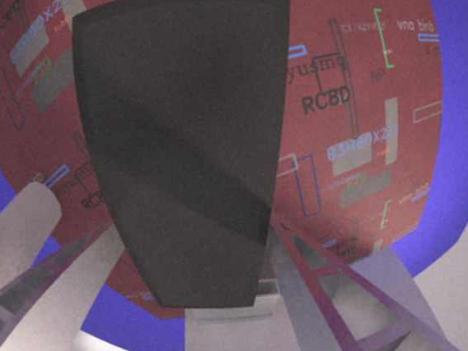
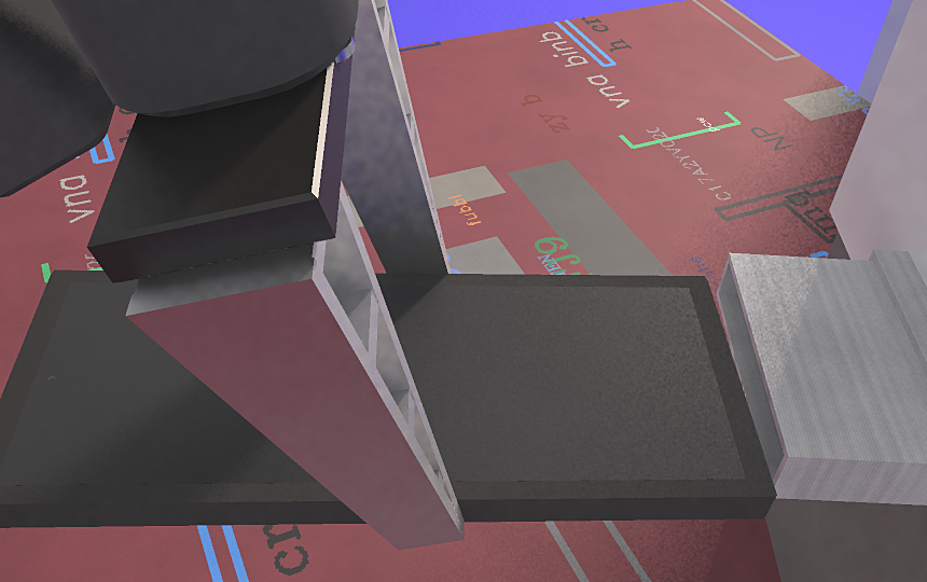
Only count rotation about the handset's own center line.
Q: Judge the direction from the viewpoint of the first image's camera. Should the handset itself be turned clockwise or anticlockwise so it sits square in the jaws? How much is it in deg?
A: 0°
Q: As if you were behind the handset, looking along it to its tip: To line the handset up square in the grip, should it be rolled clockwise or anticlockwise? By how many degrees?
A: 0°
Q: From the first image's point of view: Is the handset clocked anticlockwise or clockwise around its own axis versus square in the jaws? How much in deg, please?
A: 0°
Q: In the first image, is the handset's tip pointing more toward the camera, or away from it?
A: Away
